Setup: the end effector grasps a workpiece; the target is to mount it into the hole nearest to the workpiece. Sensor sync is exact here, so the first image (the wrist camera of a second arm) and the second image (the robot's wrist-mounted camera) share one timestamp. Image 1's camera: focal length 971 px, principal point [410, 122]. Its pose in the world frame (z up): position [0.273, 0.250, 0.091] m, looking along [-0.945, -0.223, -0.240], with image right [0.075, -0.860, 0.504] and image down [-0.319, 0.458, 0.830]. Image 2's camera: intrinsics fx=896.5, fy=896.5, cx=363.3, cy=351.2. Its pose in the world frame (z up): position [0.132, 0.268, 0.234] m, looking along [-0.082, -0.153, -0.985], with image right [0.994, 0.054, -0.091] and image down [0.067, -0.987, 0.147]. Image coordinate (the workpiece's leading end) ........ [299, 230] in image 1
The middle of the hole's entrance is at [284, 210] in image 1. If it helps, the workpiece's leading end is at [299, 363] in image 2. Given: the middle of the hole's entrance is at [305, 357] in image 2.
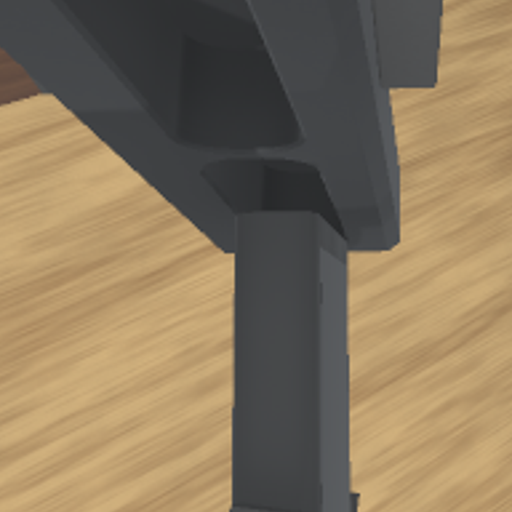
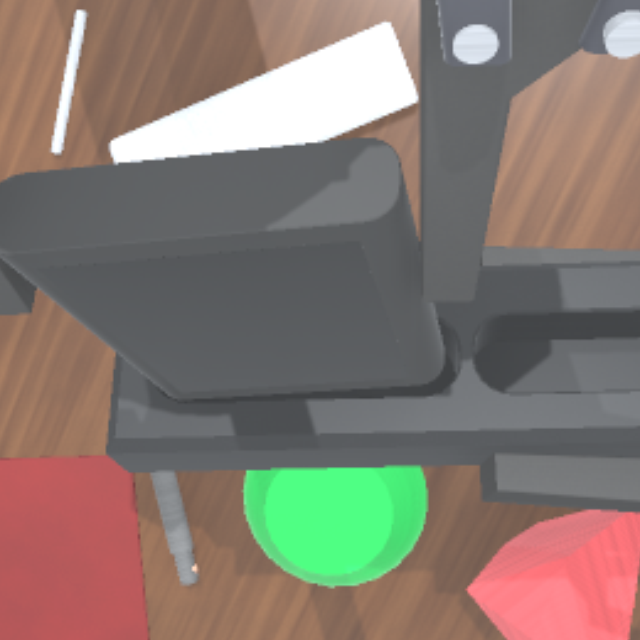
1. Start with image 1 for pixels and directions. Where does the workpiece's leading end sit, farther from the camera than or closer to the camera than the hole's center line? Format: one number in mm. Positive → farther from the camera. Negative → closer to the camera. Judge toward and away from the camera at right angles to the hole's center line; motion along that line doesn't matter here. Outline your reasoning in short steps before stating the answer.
Image 1: leading end at [299, 230], hole at [284, 210]
Image 2: leading end at [299, 363], hole at [305, 357]
Let g be the gap along the axis, d the offset away from image 1's camera, and s the offset to the right in image 1
s ≈ 2.6 mm
In image 1 it looks 3.5 mm out along the axis: 0.97 g + 0.23 d = 3.5
In image 2 it looks -1.5 mm across the axis (right is positive): -0.9 d - 0.43 s = -1.5
Solving: g = 3.5 mm, d = 0.4 mm
=> 0.4
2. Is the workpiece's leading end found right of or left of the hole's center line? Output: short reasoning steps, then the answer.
Leading end at [299, 230], hole at [284, 210]
Gap along the axis ≈ 3.5 mm
Pushed straight in, it lands at [299, 210]
Its miss has a component of 15.0 px right
Scale that way ≈ 5.72 px/mm
Offset = 15.0 / 5.72 = 2.6 mm
=> Right
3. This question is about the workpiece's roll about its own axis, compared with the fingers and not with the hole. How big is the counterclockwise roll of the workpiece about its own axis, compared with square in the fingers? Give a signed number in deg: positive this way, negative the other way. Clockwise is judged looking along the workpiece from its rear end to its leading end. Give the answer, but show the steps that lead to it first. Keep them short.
Across its leading end, its midline runs from [263, 231] to [335, 229]
Square in the fingers, that would run from [262, 231] to [335, 229]
So it's rolled about 0°
=> 0
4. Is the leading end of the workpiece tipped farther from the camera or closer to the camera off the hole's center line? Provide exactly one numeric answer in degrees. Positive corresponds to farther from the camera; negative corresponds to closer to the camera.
-6
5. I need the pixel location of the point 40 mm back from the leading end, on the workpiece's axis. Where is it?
[299, 470]
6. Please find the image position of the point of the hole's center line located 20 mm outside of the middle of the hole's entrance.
[280, 325]
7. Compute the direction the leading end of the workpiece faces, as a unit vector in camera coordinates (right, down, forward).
[-0.03, -0.98, 0.21]
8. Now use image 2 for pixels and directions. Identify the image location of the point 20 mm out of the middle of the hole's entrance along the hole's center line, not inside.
[293, 319]
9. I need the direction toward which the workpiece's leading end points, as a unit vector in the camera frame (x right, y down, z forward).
[0.17, 0.34, 0.92]
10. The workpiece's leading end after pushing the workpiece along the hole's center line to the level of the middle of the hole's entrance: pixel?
[301, 369]
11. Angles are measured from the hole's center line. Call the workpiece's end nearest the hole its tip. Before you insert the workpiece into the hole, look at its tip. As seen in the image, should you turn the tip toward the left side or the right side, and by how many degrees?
The left side, 6 degrees
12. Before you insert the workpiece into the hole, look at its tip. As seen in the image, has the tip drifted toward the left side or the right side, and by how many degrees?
The right side, 6 degrees
